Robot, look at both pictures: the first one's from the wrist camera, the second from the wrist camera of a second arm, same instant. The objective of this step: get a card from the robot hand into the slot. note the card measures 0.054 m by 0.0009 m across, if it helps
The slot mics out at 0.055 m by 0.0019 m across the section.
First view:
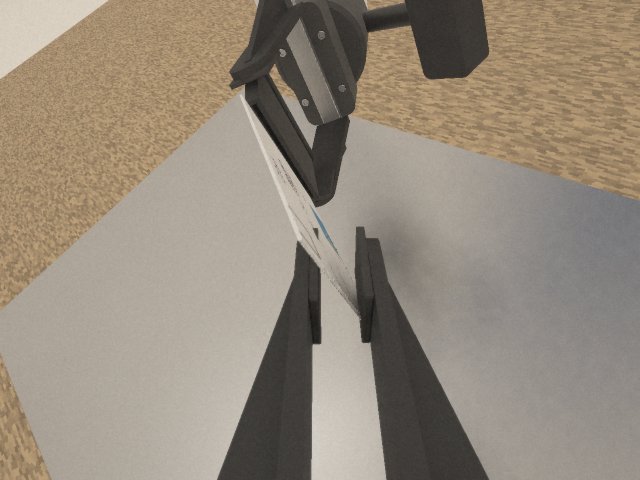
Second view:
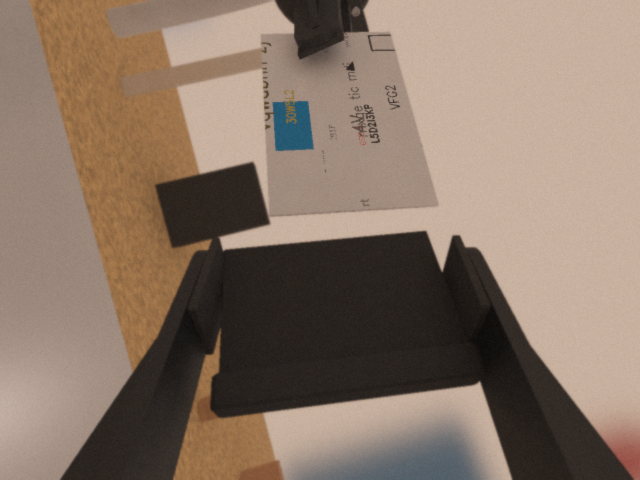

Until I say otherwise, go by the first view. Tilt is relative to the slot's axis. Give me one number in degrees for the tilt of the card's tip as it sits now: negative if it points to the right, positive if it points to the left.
+9.7°
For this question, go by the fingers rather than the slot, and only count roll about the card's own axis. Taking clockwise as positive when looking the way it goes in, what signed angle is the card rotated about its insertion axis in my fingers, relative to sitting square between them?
-24.5°
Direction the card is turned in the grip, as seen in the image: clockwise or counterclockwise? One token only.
counterclockwise
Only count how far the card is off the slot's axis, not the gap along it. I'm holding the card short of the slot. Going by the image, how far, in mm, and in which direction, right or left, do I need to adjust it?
3.1 mm, right
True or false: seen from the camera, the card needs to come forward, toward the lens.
False
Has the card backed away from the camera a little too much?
No
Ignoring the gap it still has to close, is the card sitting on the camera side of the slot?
Yes
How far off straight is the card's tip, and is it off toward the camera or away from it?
5.4°, away from the camera
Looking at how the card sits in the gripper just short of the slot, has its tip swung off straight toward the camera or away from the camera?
Its tip has swung 5.4° away from the camera.
